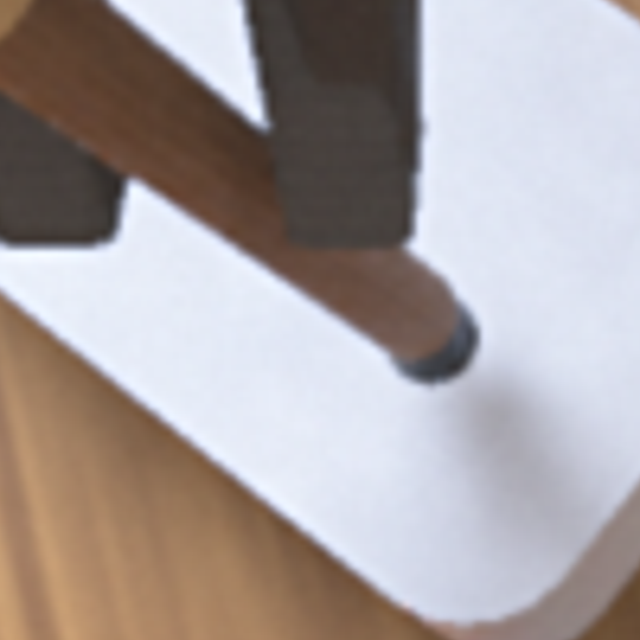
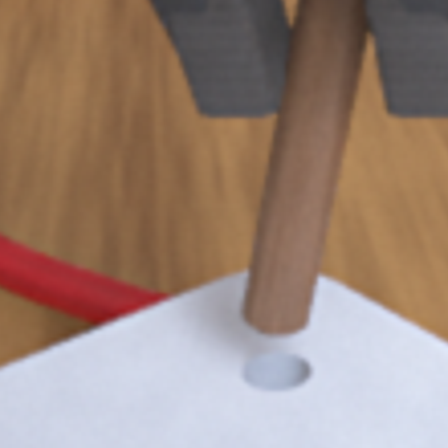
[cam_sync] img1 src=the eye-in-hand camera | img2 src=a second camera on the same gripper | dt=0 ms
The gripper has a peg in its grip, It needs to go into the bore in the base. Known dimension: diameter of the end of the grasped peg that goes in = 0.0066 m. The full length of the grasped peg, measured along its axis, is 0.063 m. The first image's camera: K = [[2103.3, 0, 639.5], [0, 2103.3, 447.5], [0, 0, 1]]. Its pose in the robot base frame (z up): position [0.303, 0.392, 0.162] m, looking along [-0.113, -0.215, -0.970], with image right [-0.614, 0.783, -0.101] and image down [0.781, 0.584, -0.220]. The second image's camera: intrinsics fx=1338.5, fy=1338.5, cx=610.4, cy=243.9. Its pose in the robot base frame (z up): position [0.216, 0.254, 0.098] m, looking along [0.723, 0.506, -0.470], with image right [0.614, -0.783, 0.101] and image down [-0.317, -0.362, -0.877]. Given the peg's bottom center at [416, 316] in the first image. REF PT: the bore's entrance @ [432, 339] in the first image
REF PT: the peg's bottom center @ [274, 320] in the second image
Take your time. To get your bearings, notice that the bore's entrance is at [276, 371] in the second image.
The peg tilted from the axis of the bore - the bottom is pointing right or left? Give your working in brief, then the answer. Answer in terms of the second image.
Bottom at [274, 320]
30 mm back along its center line: [328, 42]
If it were straight, that would be at [268, 30]
The difference has a component of 59.3 px right
At about 11.68 px/mm, that's 59.3 / 11.68 = 5.1 mm
Its upper end leans asin(5.1 / 30) = 10° that way, so its bottom points left
Final answer: left
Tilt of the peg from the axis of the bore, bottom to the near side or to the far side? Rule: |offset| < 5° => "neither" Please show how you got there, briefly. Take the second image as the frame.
If it were straight, the peg would be seen about 58° from end-on
It's seen about 56° from end-on
Its upper end leans 58 - 56 = 2° to the near side, so its bottom points to the far side
Final answer: neither
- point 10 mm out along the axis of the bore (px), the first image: [402, 298]
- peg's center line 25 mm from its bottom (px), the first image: [254, 193]
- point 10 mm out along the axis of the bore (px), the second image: [275, 285]
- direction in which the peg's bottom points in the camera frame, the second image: [-0.28, 0.84, 0.46]
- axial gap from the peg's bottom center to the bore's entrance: 6.0 mm
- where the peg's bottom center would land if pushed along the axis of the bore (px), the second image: [275, 371]
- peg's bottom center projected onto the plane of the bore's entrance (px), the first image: [434, 340]
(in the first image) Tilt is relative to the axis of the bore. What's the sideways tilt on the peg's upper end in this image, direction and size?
Left, 10°
